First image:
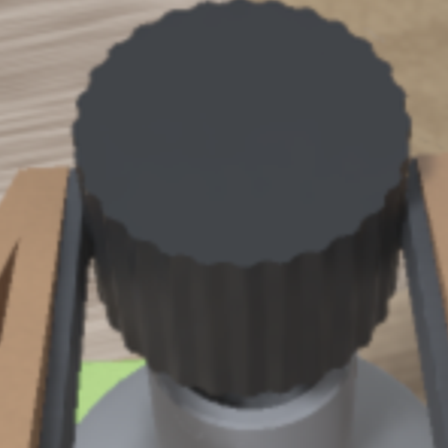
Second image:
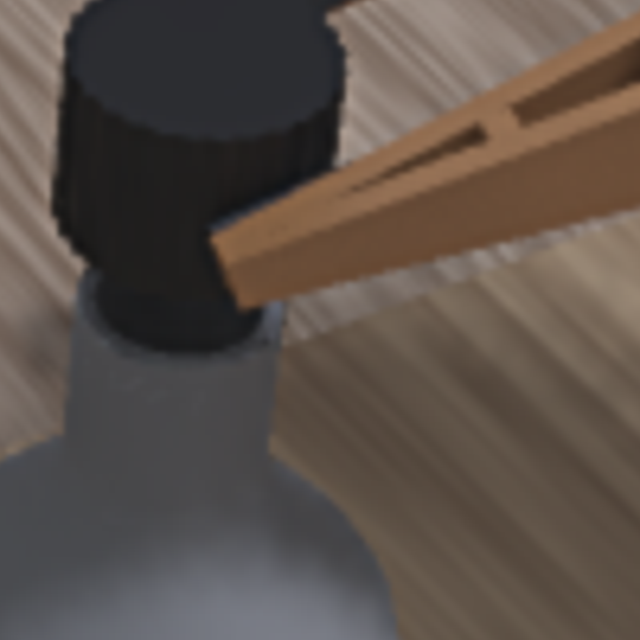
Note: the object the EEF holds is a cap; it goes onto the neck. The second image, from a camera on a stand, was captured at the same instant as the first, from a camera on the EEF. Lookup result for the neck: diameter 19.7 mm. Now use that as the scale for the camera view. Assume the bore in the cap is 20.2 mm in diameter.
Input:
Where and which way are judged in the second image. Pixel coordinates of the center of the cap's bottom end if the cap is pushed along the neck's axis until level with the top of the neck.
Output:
(180, 300)

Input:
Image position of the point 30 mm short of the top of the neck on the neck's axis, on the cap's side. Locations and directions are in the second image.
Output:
(205, 45)

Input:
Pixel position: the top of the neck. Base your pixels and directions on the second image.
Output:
(180, 299)

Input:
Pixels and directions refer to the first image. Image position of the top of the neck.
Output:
(251, 332)

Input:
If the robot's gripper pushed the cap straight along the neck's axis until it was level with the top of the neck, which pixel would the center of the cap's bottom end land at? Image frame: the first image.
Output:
(249, 332)

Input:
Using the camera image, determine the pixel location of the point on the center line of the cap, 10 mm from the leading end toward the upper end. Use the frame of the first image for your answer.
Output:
(244, 194)

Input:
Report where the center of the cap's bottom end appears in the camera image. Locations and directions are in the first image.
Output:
(247, 265)

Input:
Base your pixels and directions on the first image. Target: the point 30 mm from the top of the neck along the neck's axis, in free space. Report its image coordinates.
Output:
(243, 118)

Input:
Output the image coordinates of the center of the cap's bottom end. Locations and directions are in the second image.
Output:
(189, 212)

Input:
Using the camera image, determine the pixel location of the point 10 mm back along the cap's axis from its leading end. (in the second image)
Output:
(198, 127)

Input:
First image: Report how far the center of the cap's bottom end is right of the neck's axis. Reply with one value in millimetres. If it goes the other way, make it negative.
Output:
-0.1
